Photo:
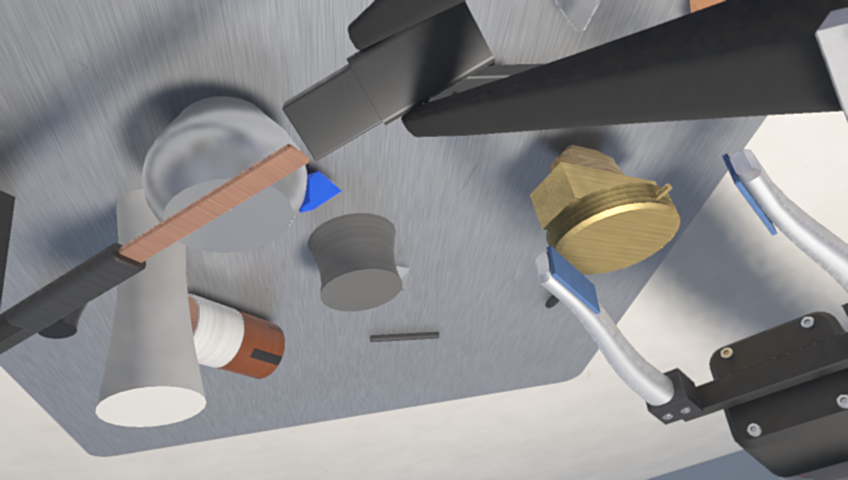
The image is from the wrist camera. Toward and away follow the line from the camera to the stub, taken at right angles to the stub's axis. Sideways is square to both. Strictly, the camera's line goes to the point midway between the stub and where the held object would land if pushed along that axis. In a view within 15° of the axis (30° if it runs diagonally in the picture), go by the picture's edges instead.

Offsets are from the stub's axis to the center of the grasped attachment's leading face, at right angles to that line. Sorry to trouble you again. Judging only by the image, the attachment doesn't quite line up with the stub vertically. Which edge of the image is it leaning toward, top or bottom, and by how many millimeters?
Top, 4.5 mm
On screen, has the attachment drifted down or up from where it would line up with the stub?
Up
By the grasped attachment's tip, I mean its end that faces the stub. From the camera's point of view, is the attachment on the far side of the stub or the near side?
The near side
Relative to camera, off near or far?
Near
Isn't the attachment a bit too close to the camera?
Yes
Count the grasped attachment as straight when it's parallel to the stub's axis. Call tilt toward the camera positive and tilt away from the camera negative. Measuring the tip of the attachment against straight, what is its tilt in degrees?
+15°
